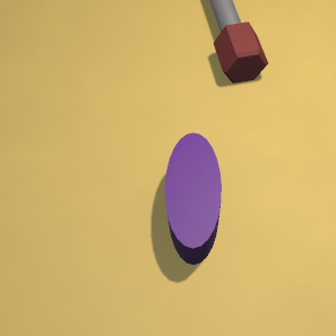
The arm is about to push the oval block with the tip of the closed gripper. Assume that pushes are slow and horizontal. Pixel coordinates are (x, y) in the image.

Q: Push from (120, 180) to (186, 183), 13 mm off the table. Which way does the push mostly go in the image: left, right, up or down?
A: right

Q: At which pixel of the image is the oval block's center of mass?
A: (193, 197)

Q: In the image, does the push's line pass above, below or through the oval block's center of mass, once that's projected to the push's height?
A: Above it

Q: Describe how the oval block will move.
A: It slides, and turns clockwise by about 20° (seen from above).
